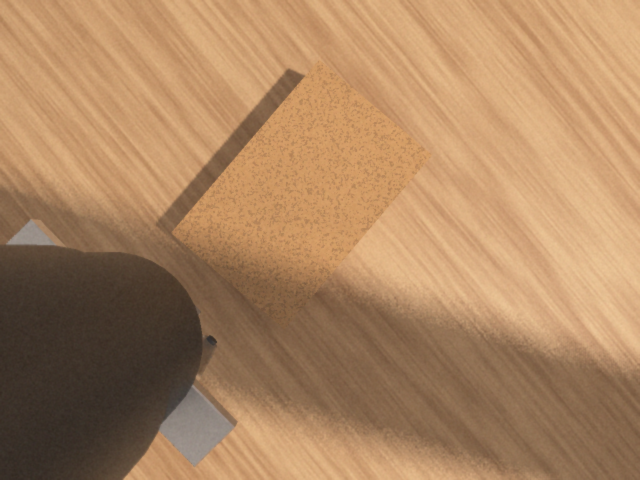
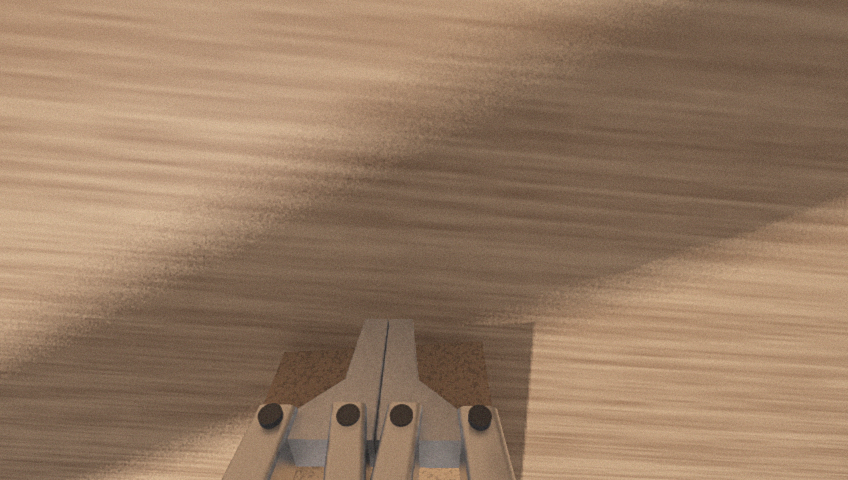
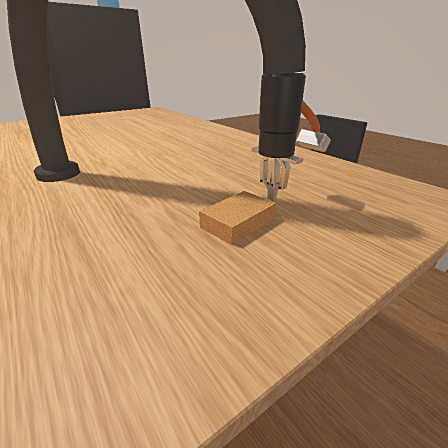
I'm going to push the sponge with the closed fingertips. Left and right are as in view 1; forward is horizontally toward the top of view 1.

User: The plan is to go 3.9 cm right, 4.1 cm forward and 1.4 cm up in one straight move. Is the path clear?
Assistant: No.
